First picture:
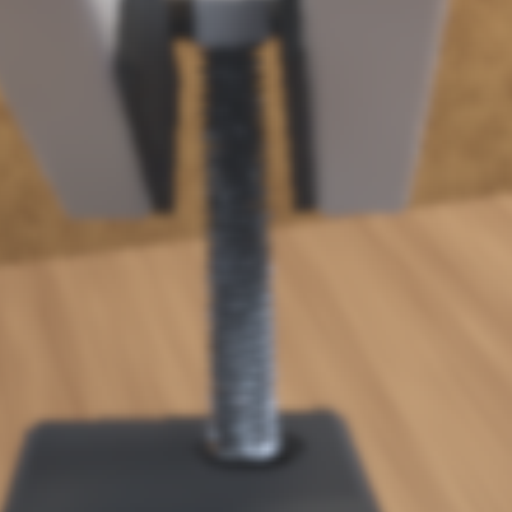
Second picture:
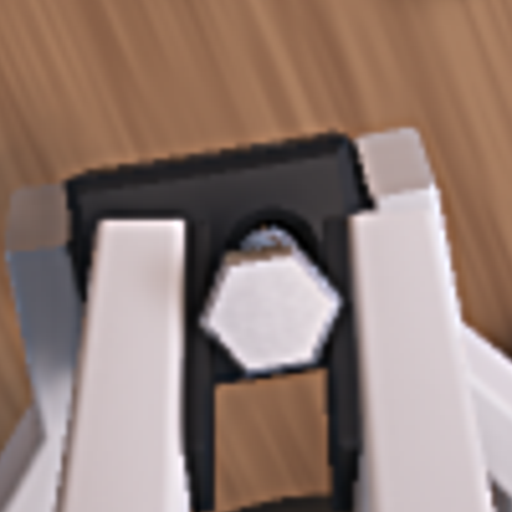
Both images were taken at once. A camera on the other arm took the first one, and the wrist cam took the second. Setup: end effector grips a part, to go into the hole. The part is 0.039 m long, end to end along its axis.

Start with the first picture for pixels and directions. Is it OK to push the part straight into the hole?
Yes. It's lined up and straight, so guide it straight in.
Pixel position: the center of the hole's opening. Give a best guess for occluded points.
(249, 448)
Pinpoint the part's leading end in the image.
(243, 447)
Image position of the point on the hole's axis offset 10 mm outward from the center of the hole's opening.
(246, 335)
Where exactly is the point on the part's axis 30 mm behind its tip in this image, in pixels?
(232, 91)
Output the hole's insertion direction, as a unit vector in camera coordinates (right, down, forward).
[0.05, 0.99, 0.13]
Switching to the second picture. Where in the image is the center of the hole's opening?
(272, 255)
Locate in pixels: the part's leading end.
(267, 256)
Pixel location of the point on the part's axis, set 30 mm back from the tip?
(269, 297)
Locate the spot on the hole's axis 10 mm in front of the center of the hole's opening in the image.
(272, 266)
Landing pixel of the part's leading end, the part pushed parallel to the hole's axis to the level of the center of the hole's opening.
(267, 255)
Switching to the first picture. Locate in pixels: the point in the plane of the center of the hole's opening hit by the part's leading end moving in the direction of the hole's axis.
(243, 448)
